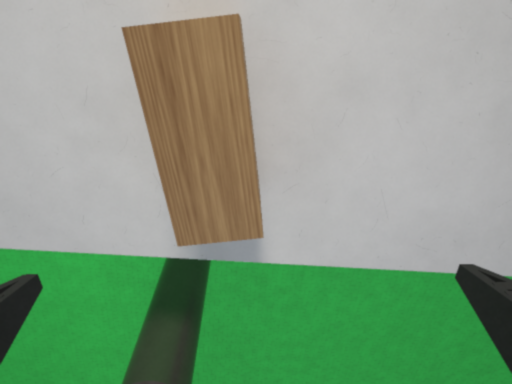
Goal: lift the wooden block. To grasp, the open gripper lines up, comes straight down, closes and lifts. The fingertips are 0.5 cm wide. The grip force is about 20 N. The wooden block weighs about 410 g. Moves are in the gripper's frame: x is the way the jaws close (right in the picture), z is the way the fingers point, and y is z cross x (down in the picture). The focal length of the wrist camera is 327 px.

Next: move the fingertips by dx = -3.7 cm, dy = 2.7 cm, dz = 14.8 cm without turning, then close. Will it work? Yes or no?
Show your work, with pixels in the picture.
Open fingertips: (118, 165) and (271, 162)
Their height above the table: 5.9 cm
Way in: clear.
The fingers overlap it by 2.2 cm from their tips.
Width at the pads: 6.1 cm
Once gripped, the pads press on it head-on.
Weight: about 410 g
Center of mass: (210, 130), 1.8 cm horizontally from the middle of where it's gripped
The pads can hold that.
Answer: Yes

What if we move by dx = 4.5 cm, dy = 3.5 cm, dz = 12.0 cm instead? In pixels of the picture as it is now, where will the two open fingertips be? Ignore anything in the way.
(236, 190) and (403, 187)

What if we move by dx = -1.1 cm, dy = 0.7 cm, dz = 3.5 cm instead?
(71, 228) and (366, 222)
